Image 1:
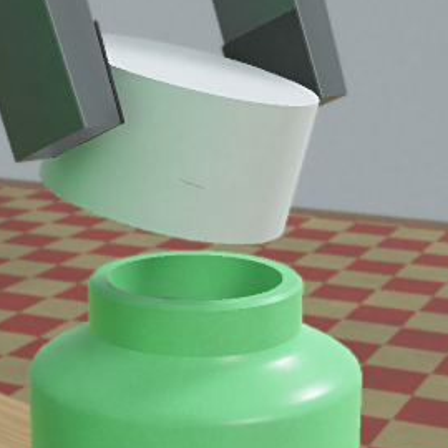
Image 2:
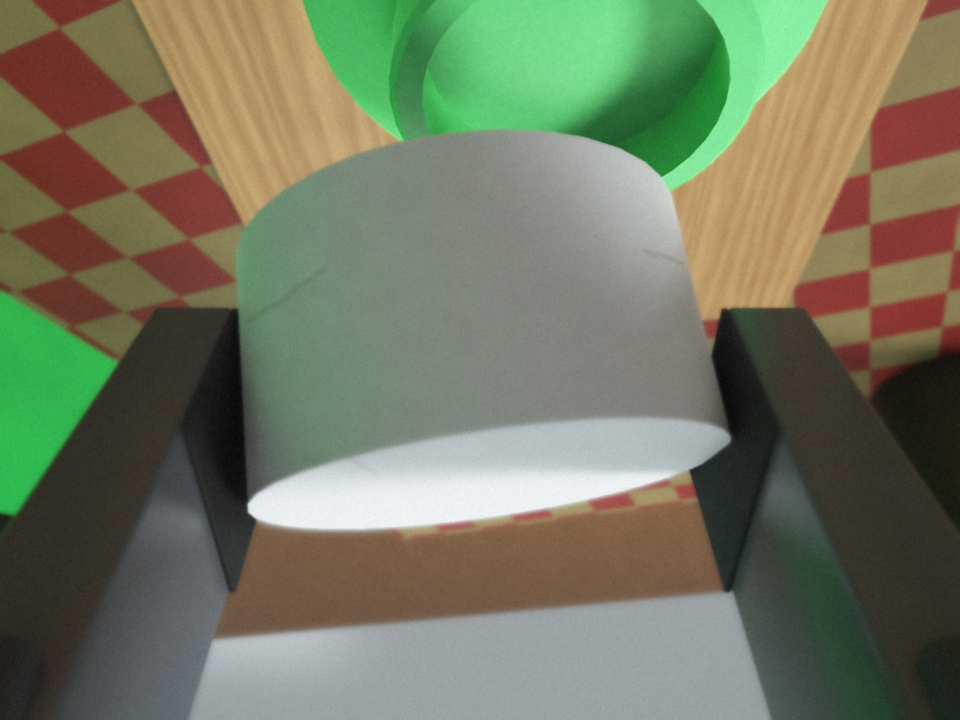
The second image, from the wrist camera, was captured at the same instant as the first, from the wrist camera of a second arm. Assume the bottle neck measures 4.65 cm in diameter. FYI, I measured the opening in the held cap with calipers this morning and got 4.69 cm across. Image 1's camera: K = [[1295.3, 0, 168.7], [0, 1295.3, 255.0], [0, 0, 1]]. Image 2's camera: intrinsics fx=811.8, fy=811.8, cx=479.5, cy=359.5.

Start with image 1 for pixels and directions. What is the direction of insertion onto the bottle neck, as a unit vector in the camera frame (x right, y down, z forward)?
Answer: [0.00, 0.97, 0.25]
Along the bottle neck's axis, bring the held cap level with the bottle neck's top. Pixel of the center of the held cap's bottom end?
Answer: (161, 293)
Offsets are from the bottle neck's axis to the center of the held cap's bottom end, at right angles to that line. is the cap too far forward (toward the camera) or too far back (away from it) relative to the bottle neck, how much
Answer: too far forward, 13.6 mm
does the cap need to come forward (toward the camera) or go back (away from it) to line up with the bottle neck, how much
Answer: back, 13.6 mm
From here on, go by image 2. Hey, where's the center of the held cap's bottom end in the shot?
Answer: (458, 255)
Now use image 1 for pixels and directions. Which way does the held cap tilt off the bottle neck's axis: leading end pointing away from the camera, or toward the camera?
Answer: away
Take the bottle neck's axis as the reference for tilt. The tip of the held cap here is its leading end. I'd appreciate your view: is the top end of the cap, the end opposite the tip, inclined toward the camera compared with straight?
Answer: Yes
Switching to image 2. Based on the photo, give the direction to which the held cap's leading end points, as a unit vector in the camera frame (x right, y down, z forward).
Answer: [-0.14, -0.94, 0.32]
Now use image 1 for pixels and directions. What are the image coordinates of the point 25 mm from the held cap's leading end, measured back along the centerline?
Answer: (190, 81)
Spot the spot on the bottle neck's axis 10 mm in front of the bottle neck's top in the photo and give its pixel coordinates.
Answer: (195, 231)
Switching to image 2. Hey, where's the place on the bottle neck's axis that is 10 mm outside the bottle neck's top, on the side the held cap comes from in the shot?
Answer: (578, 163)
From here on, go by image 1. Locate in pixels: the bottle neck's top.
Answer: (195, 276)
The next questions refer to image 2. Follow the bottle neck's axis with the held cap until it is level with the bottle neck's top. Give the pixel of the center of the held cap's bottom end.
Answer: (460, 134)
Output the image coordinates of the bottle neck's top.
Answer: (573, 104)
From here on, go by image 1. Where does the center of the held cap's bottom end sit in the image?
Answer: (161, 199)
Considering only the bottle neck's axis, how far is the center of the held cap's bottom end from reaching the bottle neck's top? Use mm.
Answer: 19.8 mm
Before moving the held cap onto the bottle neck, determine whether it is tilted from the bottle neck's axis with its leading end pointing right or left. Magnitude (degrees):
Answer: left, 13.4°
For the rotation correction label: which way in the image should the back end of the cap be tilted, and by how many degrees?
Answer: Left, 13.4°
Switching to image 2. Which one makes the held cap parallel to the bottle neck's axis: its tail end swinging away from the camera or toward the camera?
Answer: toward
